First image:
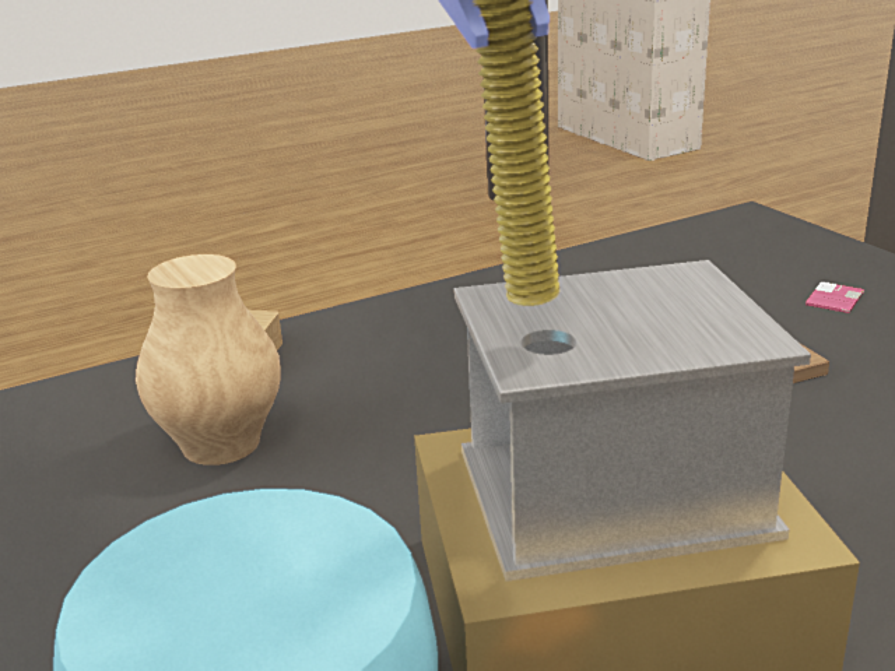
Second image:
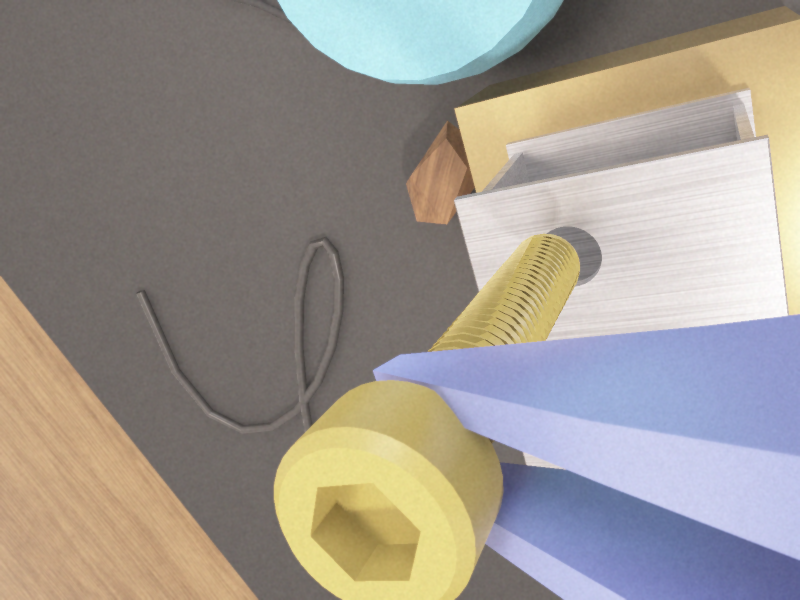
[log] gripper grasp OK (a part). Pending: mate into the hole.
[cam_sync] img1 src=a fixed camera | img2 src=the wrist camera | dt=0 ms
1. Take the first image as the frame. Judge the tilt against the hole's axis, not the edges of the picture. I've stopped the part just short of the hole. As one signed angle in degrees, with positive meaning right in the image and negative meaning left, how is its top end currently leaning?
-5°
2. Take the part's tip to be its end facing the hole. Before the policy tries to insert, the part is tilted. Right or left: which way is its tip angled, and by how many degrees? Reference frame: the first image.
Right, 5 degrees
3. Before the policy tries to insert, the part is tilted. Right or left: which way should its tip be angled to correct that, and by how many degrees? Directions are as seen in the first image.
Left, 5 degrees
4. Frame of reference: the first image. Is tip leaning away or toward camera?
away
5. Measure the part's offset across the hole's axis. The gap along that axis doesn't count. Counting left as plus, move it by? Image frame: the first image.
-4.4 mm
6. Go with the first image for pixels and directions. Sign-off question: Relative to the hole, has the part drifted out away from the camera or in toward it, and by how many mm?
In toward the camera, 2.7 mm
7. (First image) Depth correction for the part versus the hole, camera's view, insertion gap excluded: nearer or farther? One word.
farther
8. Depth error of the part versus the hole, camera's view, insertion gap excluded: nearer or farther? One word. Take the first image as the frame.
nearer
